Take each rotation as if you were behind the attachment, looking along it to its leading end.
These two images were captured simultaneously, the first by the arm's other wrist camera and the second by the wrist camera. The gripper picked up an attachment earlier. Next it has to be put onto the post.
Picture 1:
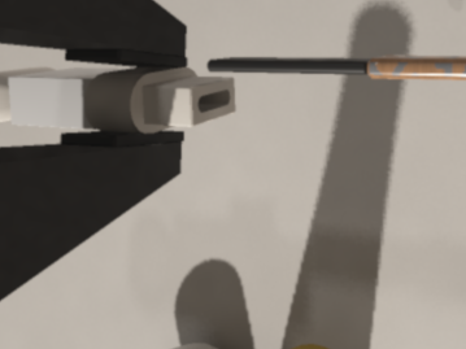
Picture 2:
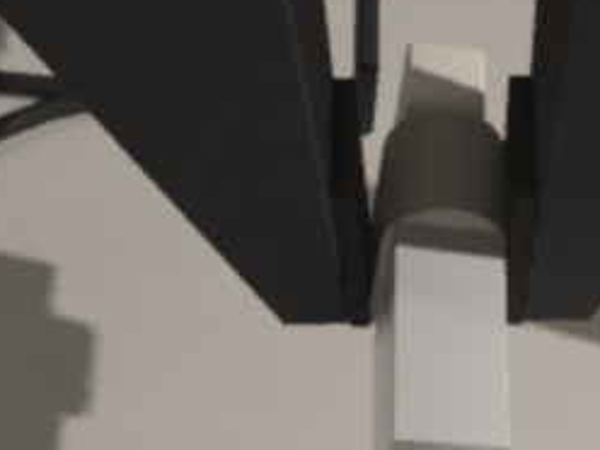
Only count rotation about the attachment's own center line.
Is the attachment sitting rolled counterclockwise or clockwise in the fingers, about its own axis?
Clockwise
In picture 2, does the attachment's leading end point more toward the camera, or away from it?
Away
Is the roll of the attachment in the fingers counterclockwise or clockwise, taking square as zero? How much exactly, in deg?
Clockwise, 9°
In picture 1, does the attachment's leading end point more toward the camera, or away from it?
Toward
